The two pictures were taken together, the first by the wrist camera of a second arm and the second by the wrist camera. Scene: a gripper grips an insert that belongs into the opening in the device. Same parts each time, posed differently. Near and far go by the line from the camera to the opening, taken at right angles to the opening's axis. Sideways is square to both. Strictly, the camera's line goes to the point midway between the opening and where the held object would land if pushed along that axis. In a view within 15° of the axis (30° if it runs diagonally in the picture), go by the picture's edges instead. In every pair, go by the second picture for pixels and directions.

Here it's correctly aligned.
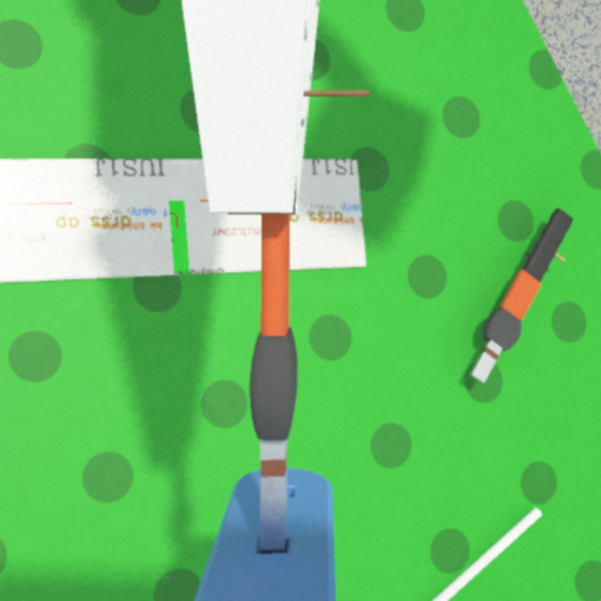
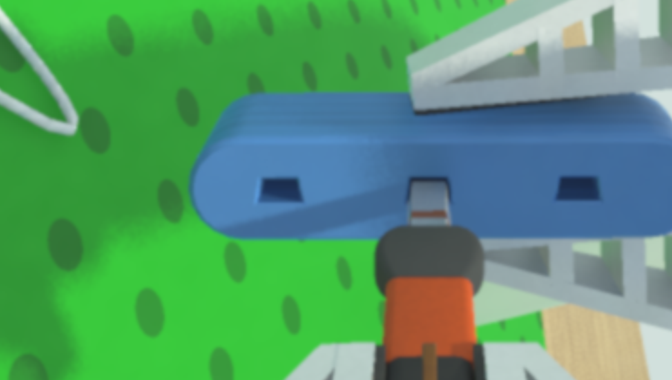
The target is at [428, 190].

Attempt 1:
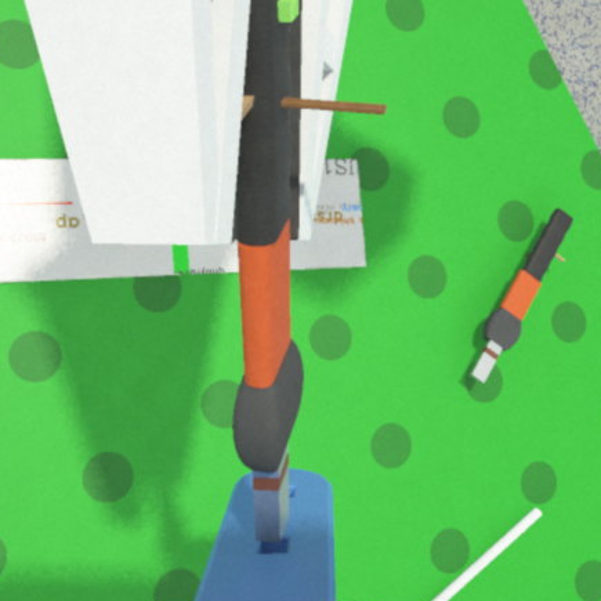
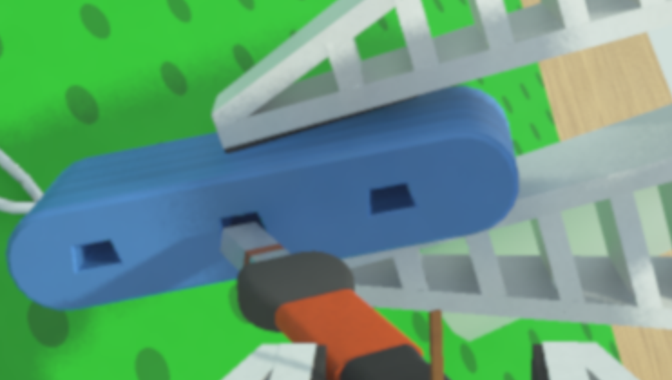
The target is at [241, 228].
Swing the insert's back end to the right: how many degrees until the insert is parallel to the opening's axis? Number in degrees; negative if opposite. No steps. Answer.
-24
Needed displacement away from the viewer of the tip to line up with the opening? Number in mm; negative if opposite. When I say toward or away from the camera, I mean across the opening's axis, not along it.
0.0
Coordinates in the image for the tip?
[239, 235]
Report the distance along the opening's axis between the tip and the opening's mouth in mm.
2.0 mm

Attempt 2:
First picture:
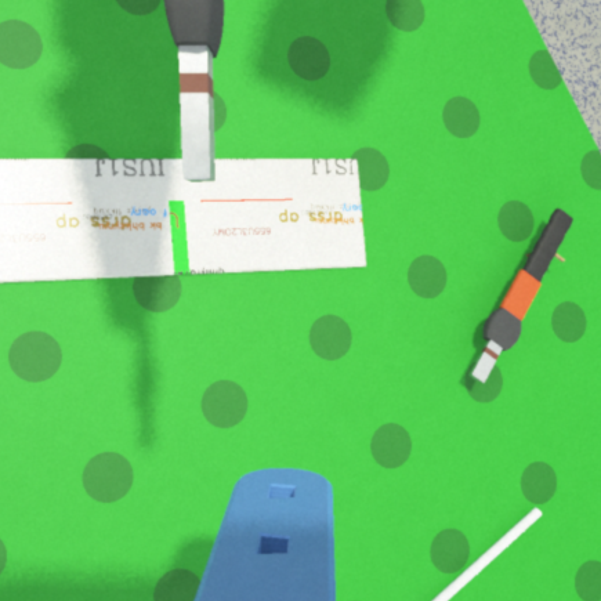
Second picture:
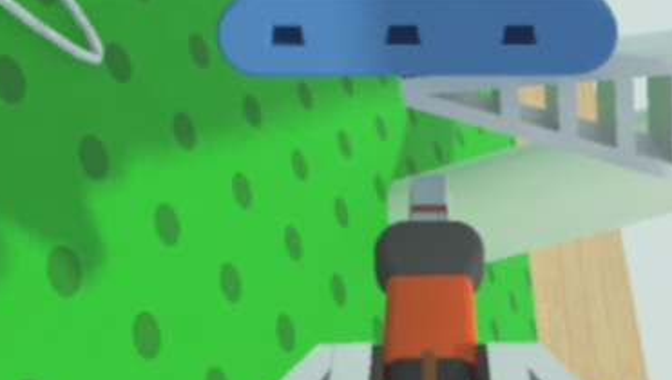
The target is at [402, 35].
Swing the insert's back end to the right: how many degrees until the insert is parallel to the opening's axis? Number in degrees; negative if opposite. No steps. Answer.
0
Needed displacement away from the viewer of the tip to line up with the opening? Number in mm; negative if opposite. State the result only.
-7.7
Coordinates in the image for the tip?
[429, 184]
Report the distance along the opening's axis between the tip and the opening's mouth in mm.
41.4 mm

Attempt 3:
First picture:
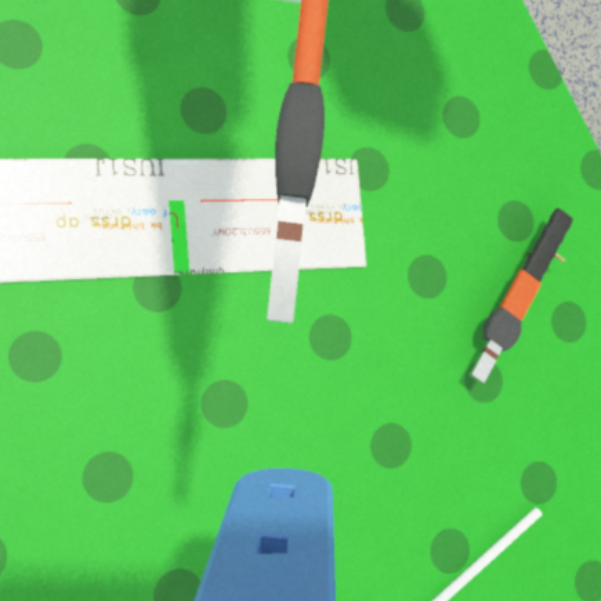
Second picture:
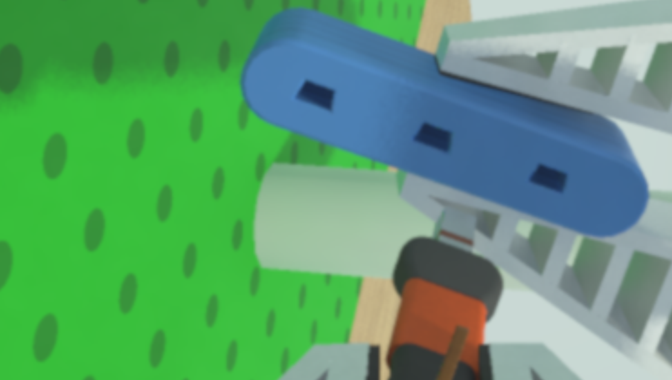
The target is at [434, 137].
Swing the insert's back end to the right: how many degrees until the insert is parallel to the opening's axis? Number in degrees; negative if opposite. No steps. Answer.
+5
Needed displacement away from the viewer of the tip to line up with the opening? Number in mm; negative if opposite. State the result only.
-0.5
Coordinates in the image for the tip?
[457, 220]
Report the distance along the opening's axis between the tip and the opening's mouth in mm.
26.4 mm
